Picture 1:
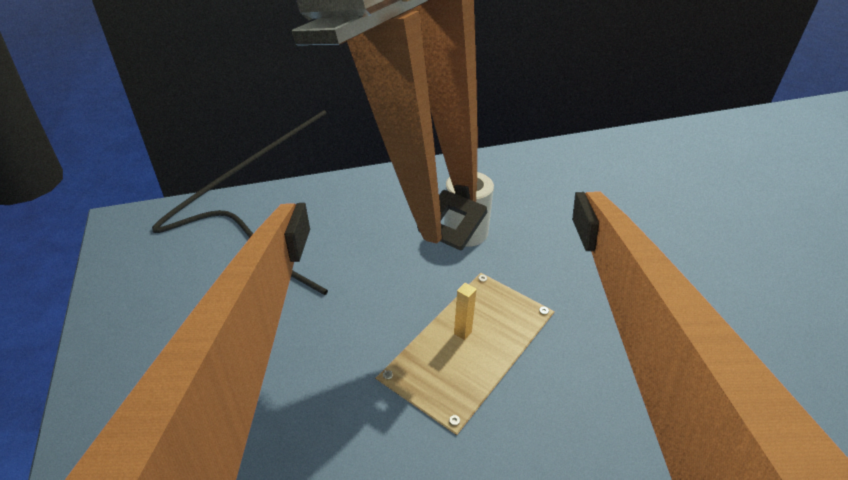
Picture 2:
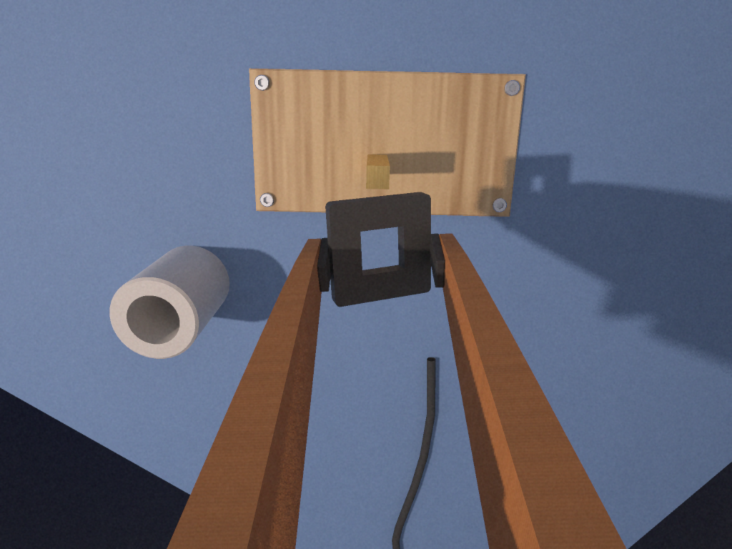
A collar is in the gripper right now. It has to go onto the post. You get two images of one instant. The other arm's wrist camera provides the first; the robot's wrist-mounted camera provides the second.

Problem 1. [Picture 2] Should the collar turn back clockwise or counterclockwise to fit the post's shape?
clockwise

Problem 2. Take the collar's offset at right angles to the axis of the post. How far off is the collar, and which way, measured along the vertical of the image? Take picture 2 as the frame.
13.1 mm toward the bottom

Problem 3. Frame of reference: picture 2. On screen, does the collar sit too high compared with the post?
No

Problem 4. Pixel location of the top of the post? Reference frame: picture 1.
(466, 289)

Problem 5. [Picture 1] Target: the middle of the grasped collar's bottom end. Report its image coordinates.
(452, 221)

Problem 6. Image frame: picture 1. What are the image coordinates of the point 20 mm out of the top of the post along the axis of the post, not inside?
(469, 265)

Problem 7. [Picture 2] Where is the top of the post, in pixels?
(377, 177)

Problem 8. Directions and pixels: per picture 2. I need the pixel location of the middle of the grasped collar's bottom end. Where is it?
(377, 246)

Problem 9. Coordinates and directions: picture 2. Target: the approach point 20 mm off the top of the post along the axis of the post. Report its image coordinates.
(378, 186)

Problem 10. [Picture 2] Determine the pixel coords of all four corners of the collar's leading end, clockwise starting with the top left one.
(324, 201), (424, 191), (424, 286), (331, 302)

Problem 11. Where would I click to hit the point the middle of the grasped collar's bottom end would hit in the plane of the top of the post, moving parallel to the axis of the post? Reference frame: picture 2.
(376, 213)

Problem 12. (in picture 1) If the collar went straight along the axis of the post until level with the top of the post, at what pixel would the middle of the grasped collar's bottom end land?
(449, 279)

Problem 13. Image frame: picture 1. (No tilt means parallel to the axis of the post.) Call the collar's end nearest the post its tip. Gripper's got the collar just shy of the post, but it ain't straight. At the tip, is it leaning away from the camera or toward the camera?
Away

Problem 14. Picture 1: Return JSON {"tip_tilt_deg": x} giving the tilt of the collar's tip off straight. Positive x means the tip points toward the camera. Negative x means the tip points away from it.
{"tip_tilt_deg": -17}

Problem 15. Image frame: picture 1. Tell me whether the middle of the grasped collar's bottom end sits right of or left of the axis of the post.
Left
